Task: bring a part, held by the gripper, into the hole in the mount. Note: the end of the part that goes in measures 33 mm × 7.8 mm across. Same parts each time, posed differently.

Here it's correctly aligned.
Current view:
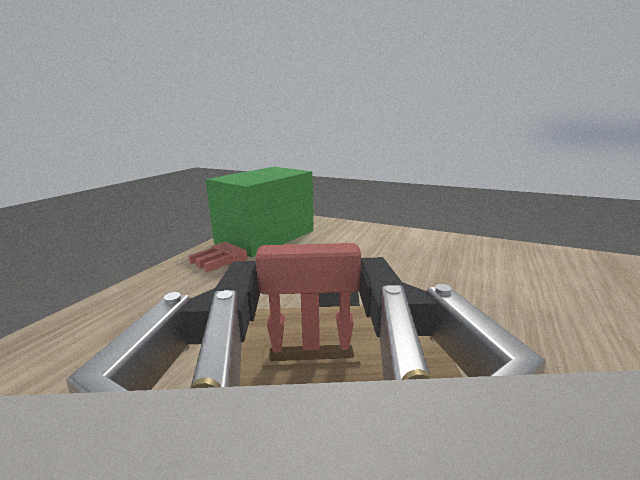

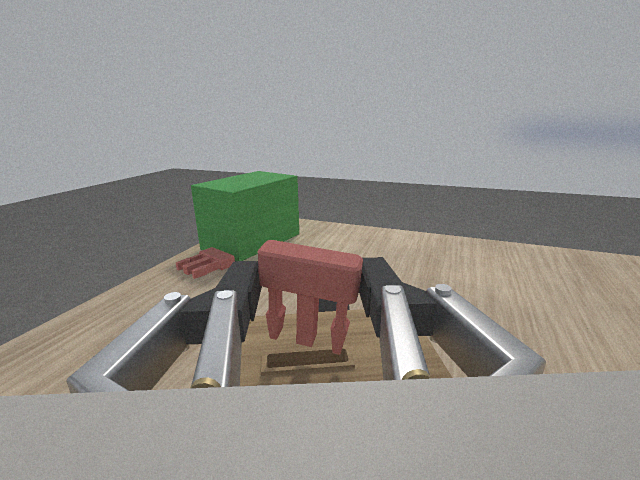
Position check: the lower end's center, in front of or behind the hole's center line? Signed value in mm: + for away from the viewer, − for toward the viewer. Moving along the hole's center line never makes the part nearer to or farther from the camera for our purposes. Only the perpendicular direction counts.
0.0
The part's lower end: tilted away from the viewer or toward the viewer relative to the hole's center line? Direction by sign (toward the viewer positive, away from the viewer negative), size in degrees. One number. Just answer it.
-7.7
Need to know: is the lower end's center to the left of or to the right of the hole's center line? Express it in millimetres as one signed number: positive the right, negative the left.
-0.1
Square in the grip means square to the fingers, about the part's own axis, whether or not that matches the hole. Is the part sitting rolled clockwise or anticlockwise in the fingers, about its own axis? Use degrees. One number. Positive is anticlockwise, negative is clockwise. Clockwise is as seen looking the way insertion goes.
-17.0
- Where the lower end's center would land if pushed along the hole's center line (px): (307, 357)
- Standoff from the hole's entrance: 9.2 mm

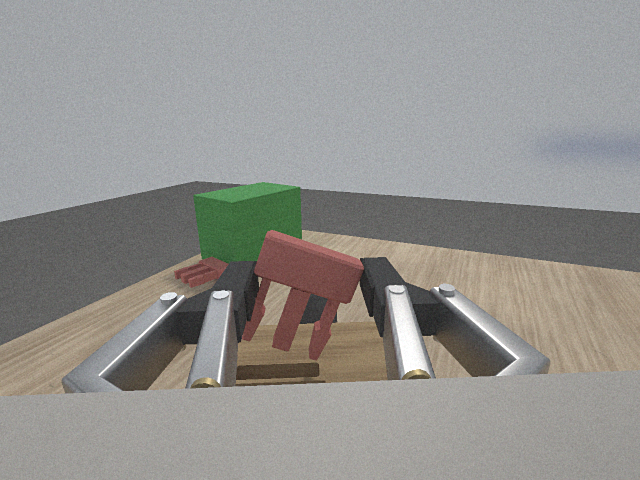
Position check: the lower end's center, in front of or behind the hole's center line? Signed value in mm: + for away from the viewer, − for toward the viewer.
-1.2
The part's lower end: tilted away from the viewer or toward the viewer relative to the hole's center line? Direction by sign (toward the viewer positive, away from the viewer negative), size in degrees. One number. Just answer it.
+1.5
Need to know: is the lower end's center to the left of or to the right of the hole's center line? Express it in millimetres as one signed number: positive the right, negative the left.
+1.9
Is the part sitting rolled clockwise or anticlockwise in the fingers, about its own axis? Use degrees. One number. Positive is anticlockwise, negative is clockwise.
+0.7
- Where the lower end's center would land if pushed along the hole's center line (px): (282, 372)
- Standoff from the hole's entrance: 13.1 mm

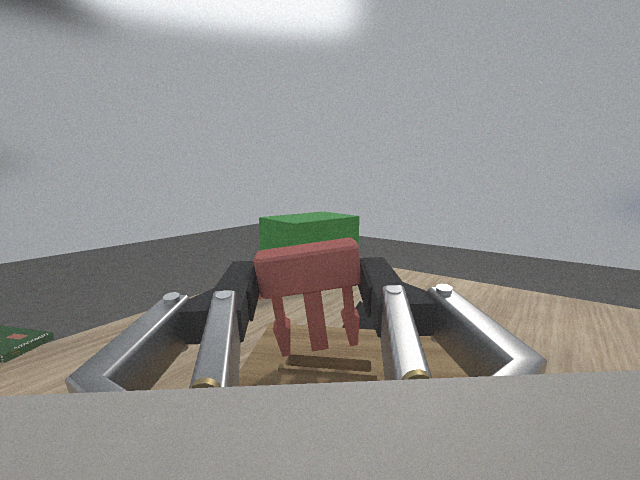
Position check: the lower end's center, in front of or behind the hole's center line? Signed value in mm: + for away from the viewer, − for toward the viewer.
+0.5
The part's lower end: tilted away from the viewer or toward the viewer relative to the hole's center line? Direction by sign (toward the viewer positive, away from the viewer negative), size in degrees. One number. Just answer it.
-8.7
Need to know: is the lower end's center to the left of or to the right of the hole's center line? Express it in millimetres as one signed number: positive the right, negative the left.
-3.6
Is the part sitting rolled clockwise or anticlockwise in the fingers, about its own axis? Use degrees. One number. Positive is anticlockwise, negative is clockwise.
+2.5
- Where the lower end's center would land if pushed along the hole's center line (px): (319, 361)
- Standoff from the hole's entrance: 7.4 mm

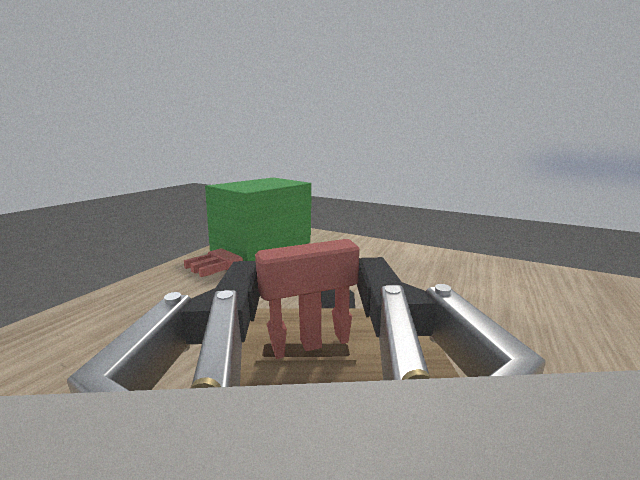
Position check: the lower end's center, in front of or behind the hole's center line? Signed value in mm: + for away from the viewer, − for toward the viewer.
+2.0
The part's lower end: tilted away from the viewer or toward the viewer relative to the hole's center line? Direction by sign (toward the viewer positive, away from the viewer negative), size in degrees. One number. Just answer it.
-3.3
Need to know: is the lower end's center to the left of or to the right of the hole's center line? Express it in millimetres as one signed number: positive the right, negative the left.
+1.8
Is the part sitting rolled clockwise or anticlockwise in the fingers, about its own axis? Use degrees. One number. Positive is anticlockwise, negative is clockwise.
+16.4
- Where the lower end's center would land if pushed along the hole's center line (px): (310, 347)
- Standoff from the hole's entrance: 1.1 mm

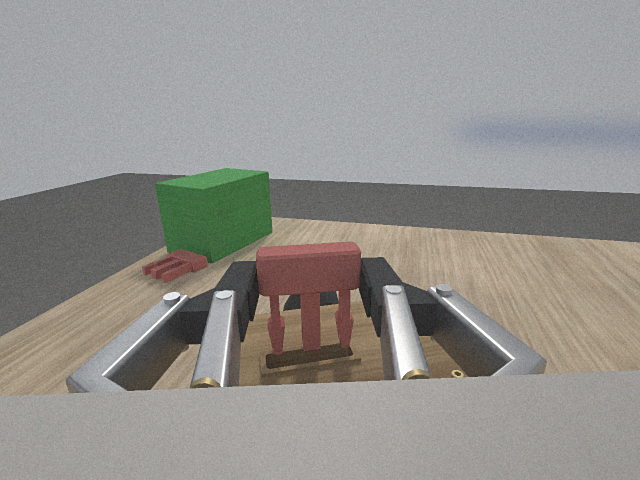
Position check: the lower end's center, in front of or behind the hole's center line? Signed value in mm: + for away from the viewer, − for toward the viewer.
+3.7
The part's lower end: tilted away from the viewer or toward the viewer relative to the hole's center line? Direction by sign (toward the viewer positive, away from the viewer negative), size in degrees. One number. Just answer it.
0.0
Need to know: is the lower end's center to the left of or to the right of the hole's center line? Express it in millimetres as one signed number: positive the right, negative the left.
+0.8
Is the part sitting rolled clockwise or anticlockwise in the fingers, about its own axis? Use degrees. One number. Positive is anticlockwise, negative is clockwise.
+5.4
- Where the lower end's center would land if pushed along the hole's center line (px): (311, 348)
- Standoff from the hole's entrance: 2.1 mm

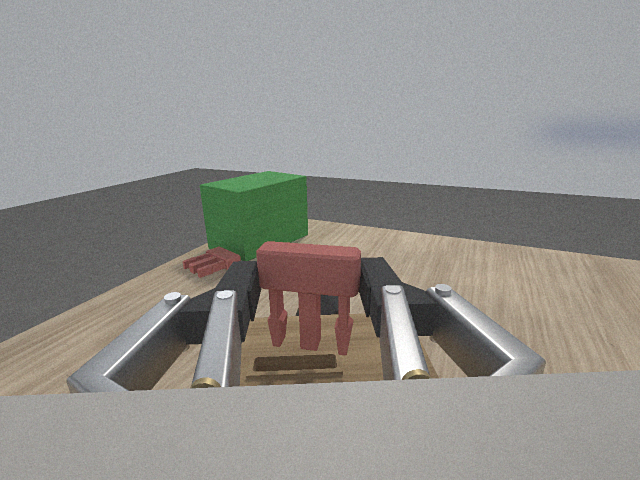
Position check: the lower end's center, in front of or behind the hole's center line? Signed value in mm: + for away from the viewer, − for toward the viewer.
-0.7
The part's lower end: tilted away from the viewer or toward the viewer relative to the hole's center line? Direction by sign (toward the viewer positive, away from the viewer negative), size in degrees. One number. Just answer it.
0.0
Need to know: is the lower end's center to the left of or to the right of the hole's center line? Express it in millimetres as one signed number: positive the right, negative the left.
+6.6
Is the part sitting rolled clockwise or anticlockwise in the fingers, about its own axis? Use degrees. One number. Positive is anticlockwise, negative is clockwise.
-14.3
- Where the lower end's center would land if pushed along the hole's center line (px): (311, 362)
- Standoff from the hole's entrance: 8.9 mm

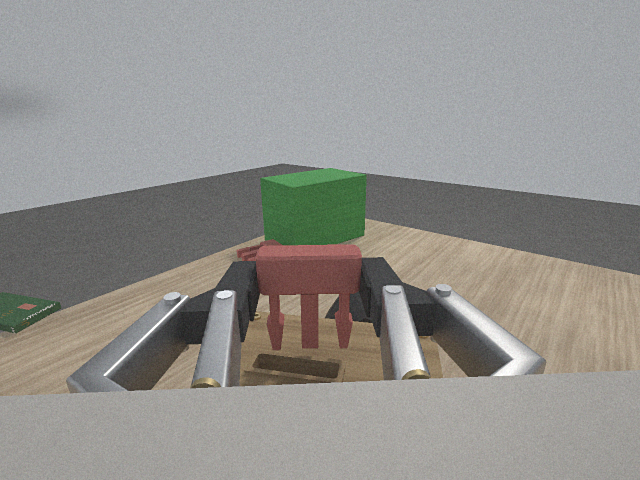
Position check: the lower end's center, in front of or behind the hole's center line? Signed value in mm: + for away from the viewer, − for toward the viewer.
+6.0
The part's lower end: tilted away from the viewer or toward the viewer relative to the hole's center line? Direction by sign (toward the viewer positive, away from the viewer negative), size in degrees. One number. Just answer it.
-3.3
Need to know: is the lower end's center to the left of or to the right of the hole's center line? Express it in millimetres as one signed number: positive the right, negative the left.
+6.0
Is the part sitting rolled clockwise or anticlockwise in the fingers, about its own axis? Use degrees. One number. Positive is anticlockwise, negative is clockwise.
0.0
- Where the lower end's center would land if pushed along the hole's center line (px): (310, 354)
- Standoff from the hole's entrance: 5.8 mm
